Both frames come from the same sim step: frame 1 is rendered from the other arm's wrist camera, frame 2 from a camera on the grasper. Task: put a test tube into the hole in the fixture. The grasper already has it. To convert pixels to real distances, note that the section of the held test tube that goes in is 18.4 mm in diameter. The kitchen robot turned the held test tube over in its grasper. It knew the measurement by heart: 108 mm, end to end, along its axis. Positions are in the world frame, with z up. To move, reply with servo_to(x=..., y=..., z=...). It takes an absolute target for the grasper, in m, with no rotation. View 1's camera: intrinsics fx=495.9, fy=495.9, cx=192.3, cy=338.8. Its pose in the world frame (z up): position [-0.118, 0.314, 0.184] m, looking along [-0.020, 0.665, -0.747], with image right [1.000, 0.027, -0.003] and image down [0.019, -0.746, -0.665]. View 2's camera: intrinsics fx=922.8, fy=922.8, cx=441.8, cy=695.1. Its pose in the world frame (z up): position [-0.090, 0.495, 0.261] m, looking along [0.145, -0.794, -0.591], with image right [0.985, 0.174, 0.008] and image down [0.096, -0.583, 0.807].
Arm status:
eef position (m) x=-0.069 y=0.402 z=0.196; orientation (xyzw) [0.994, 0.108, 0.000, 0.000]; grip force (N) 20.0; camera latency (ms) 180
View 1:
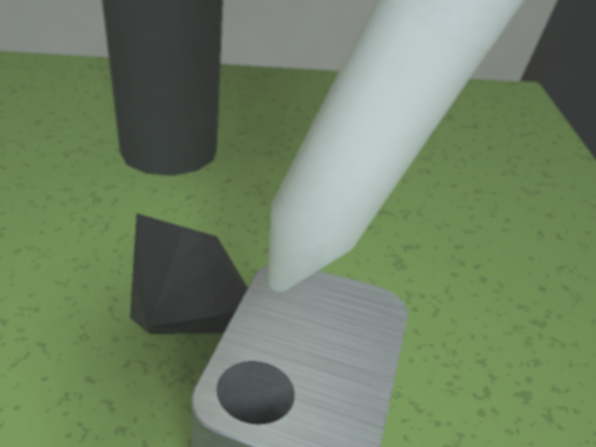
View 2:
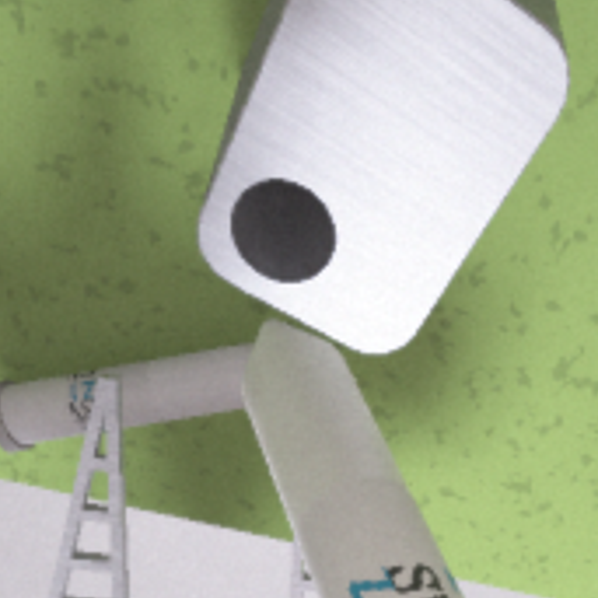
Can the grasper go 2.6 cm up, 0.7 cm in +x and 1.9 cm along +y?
servo_to(x=-0.062, y=0.421, z=0.222)
